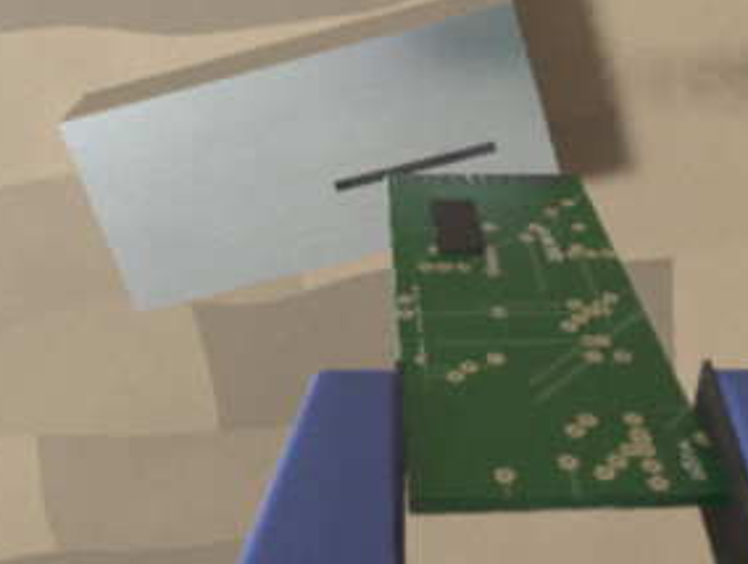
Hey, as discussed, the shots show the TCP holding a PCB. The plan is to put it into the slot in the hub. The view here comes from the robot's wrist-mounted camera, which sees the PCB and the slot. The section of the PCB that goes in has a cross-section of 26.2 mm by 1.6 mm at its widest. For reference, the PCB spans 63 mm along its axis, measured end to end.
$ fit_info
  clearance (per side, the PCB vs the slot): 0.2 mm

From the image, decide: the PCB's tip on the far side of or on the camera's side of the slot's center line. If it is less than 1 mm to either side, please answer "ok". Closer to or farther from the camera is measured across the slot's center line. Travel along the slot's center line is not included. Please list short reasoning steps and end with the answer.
Tip at (482, 178), slot at (414, 166)
Gap along the axis ≈ 21.8 mm
Pushed straight in, it lands at (478, 117)
Its miss has a component of 50.3 px towards the camera
Scale that way ≈ 5.88 px/mm
Offset = 50.3 / 5.88 = 8.6 mm
Answer: camera's side
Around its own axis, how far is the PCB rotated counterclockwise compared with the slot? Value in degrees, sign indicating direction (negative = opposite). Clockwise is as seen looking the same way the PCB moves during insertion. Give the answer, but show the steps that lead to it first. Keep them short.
Across its tip, its midline runs from (386, 178) to (576, 178)
Matched to the slot, that would run from (390, 206) to (574, 151)
So it's rolled about 18° clockwise
Answer: -18
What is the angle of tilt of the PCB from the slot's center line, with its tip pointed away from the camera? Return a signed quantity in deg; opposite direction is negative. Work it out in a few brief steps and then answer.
Tip at (482, 178)
50 mm back along its center line: (545, 404)
If it were straight, that would be at (495, 415)
The difference has a component of 11.2 px towards the camera
At about 9.24 px/mm, that's 11.2 / 9.24 = 1.2 mm
Its back end leans asin(1.2 / 50) = 1° that way, so its tip points away from the camera
Answer: 1
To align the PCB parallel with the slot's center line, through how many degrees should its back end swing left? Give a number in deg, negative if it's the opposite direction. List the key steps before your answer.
Tip at (482, 178)
50 mm back along its center line: (545, 404)
If it were straight, that would be at (495, 415)
The difference has a component of 49.4 px right
At about 10.9 px/mm, that's 49.4 / 10.9 = 4.5 mm
Its back end leans asin(4.5 / 50) = 5° that way, so its tip points left
Answer: 5
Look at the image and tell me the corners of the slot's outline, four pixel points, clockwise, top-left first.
(333, 182), (494, 140), (497, 151), (336, 192)
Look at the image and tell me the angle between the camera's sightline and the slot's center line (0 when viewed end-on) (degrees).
25°
